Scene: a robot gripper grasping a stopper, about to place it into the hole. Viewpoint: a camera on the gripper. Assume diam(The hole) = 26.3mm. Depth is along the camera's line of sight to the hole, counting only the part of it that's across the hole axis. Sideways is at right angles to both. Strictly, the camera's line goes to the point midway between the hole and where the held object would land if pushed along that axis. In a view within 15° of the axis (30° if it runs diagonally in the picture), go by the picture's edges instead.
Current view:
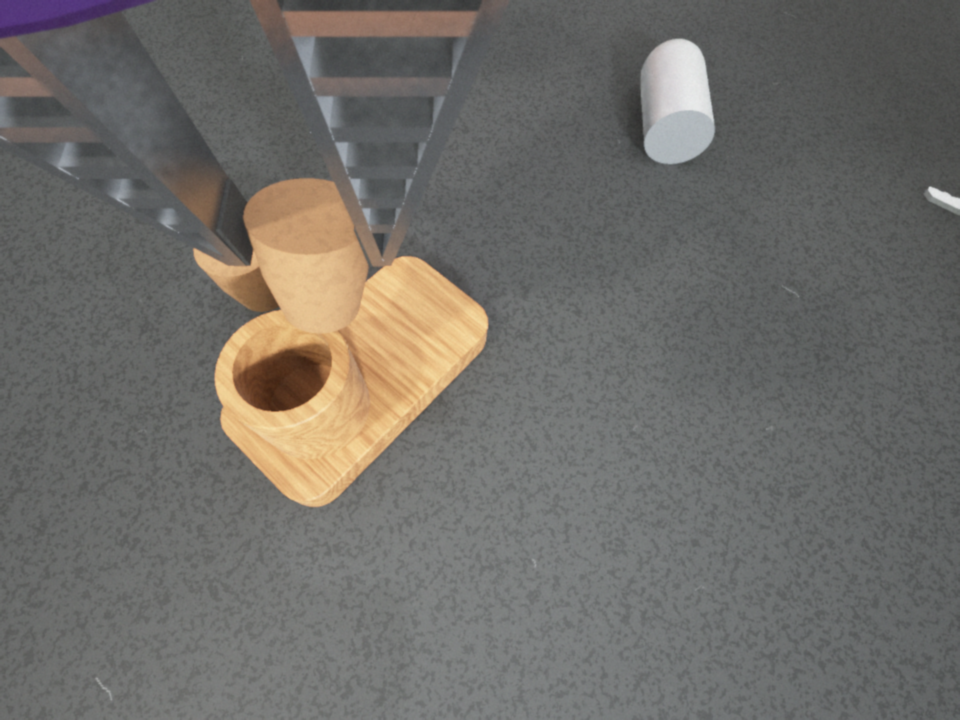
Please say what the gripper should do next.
Swing the stopper's upper end 13.0° left and 6.8° towards the camera, pivoting on its bottom. Shift the stopper 17.1 mm left and 6.7 mm towards the camera. Then guide it straight in.

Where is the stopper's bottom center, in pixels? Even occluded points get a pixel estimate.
[321, 305]

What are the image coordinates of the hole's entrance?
[282, 365]

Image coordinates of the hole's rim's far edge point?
[261, 329]

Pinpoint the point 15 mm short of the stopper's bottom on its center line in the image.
[316, 263]

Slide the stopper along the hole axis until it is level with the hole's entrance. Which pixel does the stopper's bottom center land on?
[327, 316]
